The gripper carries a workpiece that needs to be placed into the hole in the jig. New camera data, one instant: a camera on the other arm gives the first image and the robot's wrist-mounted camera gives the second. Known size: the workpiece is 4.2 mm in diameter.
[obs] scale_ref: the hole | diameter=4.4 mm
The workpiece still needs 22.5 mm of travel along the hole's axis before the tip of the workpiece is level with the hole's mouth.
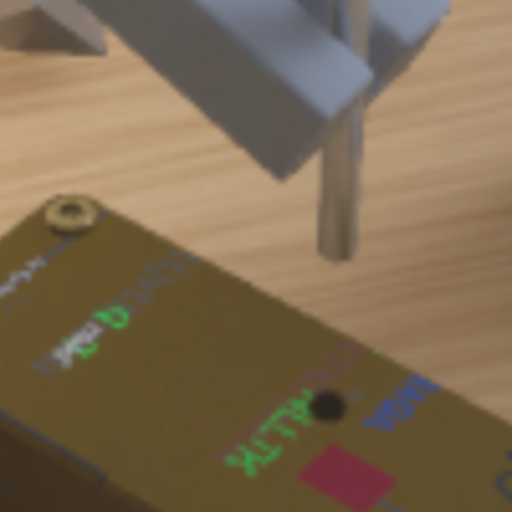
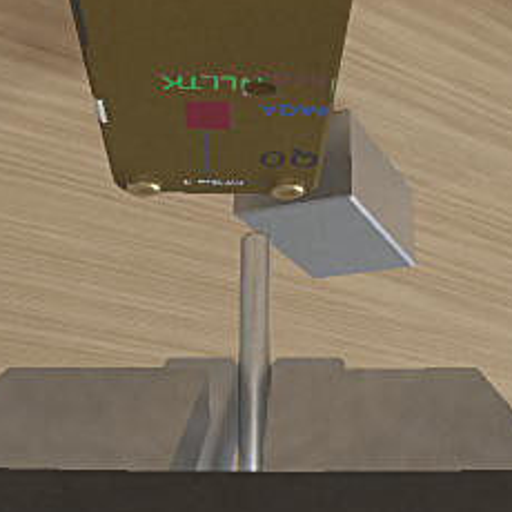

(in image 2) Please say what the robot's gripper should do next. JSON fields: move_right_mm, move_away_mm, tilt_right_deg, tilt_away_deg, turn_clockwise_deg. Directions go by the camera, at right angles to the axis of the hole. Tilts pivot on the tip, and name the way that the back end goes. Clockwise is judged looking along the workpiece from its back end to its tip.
{"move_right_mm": 0.1, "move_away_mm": -0.1, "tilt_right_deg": 0, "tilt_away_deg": 0, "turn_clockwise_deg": 0}

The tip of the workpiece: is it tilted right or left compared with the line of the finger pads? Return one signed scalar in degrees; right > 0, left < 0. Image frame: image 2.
0
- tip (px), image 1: (336, 252)
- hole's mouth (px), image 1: (327, 405)
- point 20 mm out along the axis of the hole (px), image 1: (335, 269)
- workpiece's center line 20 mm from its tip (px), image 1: (344, 99)
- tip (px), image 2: (256, 236)
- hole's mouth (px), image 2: (258, 90)
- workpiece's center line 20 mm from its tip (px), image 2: (254, 381)
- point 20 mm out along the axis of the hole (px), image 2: (256, 219)
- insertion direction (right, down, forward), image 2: [0.00, -0.96, 0.28]
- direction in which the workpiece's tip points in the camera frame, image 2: [0.00, -0.96, 0.28]
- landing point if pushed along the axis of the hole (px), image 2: (258, 90)
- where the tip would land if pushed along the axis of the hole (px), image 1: (328, 406)
